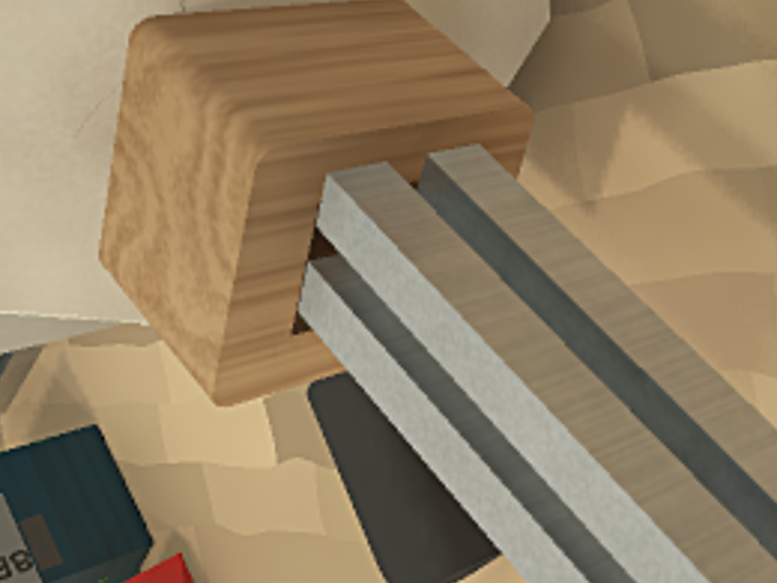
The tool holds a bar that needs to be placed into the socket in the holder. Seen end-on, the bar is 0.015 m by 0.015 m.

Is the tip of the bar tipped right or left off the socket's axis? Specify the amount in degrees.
right, 1 degree

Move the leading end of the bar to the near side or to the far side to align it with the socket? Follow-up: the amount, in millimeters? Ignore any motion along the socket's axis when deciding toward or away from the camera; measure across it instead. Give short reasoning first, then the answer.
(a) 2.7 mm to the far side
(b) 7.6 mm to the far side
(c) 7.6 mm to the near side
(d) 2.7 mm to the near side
Tip at (390, 225), socket at (380, 251)
Gap along the axis ≈ 4.7 mm
Pushed straight in, it lands at (361, 197)
Its miss has a component of 53.4 px to the near side
Scale that way ≈ 7.03 px/mm
Offset = 53.4 / 7.03 = 7.6 mm
So: b
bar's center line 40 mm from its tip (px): (669, 521)
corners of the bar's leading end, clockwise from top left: (327, 172), (478, 143), (444, 271), (297, 310)
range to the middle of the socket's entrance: 14.3 cm
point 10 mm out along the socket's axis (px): (439, 311)
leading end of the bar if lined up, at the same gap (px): (408, 279)
